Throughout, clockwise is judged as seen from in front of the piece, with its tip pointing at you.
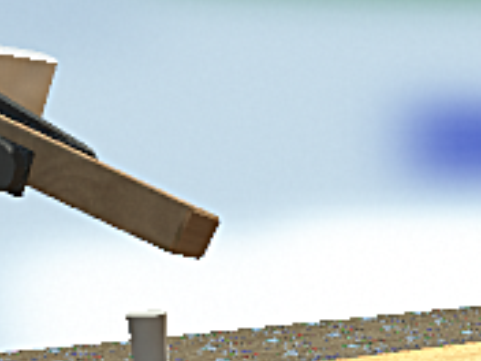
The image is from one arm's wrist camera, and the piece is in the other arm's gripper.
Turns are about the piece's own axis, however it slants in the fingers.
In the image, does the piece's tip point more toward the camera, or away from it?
toward
